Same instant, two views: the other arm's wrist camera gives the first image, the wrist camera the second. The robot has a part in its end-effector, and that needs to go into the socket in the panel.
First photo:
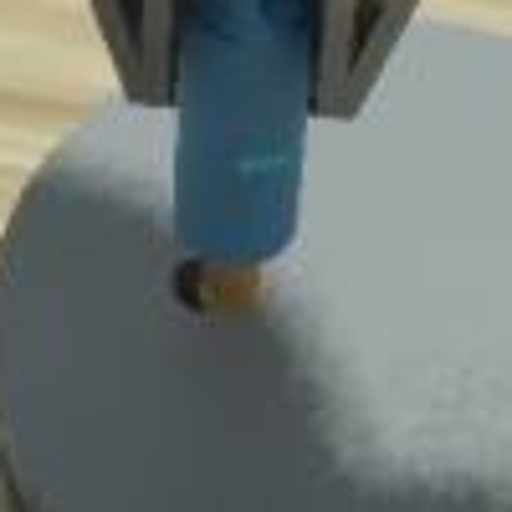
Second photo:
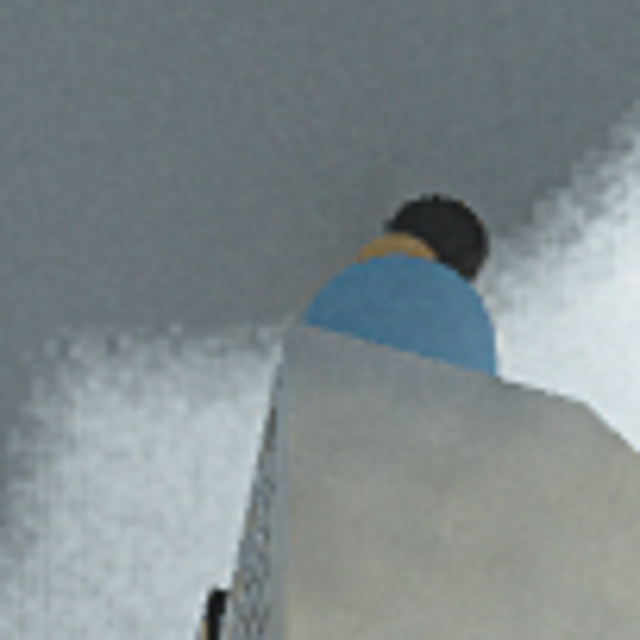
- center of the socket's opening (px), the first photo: (205, 282)
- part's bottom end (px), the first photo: (229, 297)
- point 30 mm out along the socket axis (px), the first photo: (207, 92)
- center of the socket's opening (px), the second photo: (435, 246)
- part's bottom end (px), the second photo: (396, 275)
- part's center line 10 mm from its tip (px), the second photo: (396, 337)
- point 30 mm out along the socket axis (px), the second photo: (403, 426)
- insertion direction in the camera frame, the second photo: [0.08, -0.45, 0.89]
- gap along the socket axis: 0.0 cm
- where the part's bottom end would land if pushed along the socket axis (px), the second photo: (396, 273)
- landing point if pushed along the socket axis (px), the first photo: (229, 299)
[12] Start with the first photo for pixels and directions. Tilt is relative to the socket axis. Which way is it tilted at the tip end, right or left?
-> left
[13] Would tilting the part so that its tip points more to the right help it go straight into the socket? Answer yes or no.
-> yes
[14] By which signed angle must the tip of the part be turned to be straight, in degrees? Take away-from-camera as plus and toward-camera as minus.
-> +5°
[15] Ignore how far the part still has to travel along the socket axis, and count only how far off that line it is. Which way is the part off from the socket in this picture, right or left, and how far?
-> Right, 2 mm
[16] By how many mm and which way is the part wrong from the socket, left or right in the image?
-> 2 mm right
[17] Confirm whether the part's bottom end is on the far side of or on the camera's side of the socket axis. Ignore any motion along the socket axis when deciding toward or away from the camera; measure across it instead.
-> camera's side
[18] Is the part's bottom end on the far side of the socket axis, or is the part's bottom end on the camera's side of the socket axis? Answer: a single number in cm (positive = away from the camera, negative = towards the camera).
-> -0.2
